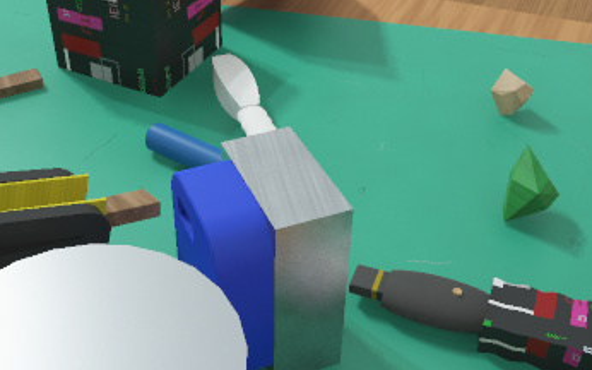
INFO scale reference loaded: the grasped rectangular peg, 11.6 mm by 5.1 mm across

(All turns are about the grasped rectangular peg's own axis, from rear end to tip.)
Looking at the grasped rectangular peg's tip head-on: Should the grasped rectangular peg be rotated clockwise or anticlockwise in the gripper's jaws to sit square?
Anticlockwise
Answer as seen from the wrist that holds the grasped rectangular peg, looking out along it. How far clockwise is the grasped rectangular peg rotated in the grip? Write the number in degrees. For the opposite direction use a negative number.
-12
